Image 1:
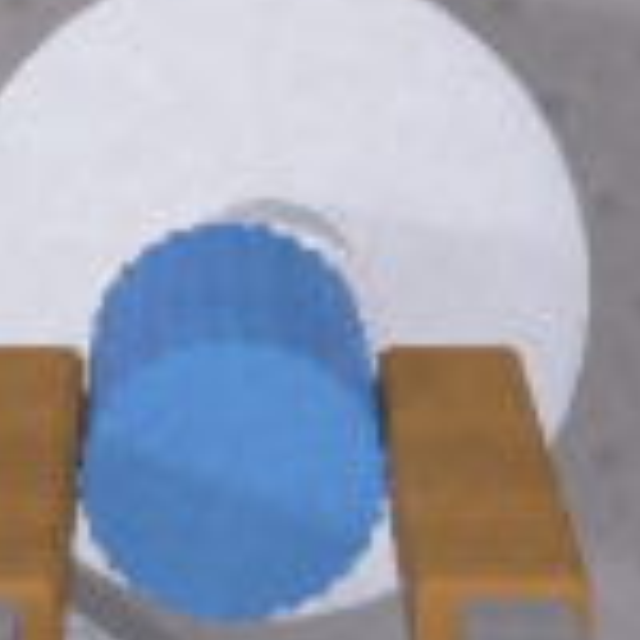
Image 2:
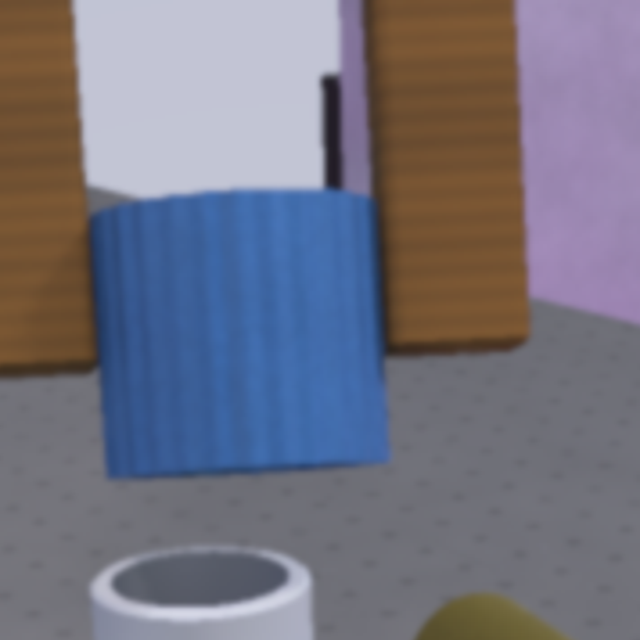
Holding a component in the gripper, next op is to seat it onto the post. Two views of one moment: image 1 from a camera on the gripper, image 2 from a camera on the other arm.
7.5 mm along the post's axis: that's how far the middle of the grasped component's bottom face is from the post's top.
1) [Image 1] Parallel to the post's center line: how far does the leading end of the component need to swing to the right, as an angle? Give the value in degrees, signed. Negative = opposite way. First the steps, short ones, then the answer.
Leading end at (228, 349)
10 mm back along its center line: (230, 422)
If it were straight, that would be at (231, 378)
The difference has a component of 0.8 px to the left
At about 15.14 px/mm, that's 0.8 / 15.14 = 0.1 mm
Its rear end leans asin(0.1 / 10) = 1° that way, so its leading end points to the right
Answer: -1

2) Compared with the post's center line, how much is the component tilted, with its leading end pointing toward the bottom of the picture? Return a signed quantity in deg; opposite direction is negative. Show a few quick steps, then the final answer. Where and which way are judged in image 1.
Leading end at (228, 349)
10 mm back along its center line: (230, 422)
If it were straight, that would be at (231, 378)
The difference has a component of 45.7 px toward the bottom of the picture
At about 15.49 px/mm, that's 45.7 / 15.49 = 3.0 mm
Its rear end leans asin(3.0 / 10) = 17° that way, so its leading end points toward the top of the picture
Answer: -17
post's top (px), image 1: (276, 330)
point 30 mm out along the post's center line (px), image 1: (298, 420)
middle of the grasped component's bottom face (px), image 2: (248, 470)
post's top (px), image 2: (200, 578)
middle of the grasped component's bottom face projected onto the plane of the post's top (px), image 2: (253, 575)
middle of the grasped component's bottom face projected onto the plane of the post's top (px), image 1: (225, 330)
